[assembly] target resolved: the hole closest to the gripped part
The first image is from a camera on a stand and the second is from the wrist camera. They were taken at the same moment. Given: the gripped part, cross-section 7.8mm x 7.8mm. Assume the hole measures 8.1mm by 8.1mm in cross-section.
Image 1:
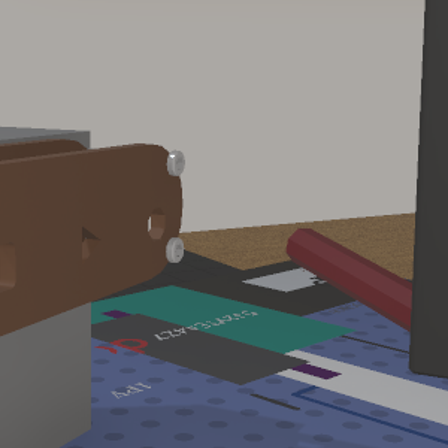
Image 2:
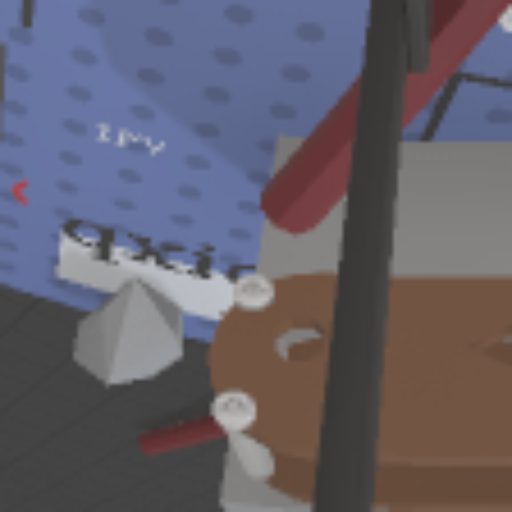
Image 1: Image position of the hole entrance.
[157, 224]
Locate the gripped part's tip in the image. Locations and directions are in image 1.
[301, 244]
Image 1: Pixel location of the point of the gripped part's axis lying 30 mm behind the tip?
[386, 293]
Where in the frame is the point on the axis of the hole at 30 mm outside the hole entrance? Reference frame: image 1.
[269, 235]
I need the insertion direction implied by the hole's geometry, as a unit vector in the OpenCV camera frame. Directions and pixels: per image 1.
[-0.89, -0.07, 0.44]
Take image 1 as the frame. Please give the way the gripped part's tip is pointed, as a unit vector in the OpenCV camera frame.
[-0.49, -0.29, 0.82]
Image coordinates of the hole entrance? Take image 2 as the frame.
[298, 339]
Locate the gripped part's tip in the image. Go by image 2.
[287, 209]
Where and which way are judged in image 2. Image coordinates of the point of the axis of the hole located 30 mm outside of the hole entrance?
[273, 246]
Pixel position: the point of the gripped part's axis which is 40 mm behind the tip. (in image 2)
[448, 22]
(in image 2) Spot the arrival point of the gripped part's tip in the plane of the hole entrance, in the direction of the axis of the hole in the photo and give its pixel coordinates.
[318, 335]
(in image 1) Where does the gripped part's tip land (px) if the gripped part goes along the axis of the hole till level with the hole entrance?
[150, 229]
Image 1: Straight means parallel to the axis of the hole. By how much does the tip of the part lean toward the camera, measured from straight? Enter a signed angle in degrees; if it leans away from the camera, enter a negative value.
-31°
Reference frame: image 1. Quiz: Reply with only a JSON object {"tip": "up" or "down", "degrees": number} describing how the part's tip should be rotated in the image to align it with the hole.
{"tip": "down", "degrees": 15}
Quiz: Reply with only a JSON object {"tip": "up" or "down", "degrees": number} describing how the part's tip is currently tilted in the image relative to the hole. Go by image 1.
{"tip": "up", "degrees": 15}
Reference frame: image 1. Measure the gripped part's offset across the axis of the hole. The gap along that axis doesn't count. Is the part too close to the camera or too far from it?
Too close
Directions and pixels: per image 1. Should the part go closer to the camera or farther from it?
Farther
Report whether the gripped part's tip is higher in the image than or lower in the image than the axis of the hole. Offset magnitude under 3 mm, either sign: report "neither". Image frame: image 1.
neither
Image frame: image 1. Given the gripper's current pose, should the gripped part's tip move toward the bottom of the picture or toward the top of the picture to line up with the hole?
Up
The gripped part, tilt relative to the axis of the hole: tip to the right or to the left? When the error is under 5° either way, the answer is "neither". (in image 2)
Left
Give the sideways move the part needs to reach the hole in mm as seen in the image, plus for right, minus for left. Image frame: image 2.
-3.1 mm
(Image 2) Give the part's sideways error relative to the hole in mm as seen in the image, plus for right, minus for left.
+3.1 mm
